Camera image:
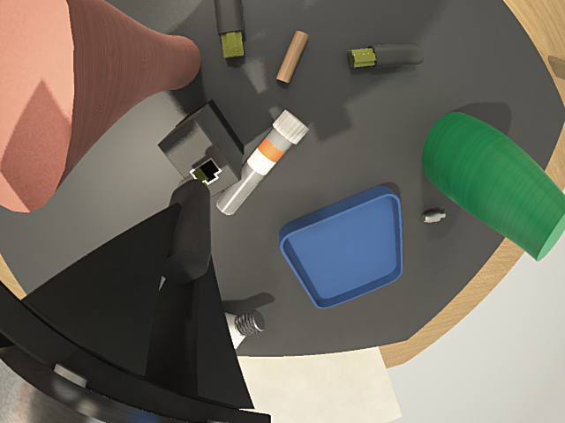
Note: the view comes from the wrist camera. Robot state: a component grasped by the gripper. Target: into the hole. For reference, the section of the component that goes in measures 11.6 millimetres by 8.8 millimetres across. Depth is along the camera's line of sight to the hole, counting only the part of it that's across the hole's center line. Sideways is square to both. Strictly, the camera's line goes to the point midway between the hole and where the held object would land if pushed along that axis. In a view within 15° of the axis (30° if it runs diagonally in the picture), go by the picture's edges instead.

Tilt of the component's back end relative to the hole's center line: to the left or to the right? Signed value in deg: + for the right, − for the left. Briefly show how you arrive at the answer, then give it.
Tip at (193,179)
50 mm back along its center line: (183,255)
If it were straight, that would be at (163,261)
The difference has a component of 17.6 px to the right
At about 3.45 px/mm, that's 17.6 / 3.45 = 5.1 mm
Its back end leans asin(5.1 / 50) = 6° that way, so its tip points to the left
Final answer: 6
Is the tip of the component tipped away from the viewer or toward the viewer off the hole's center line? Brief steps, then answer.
If it were straight, the component would be seen about 30° from end-on
It's seen about 25° from end-on
Its back end leans 30 - 25 = 5° toward the viewer, so its tip points away from the viewer
Final answer: Away
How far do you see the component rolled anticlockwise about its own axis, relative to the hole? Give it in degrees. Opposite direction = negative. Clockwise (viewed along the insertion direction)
-3
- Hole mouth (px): (205,171)
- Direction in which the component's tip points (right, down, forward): [-0.26, -0.54, 0.80]
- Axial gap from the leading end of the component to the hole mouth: 8.5 mm
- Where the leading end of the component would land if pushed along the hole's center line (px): (196,171)
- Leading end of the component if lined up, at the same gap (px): (202,179)
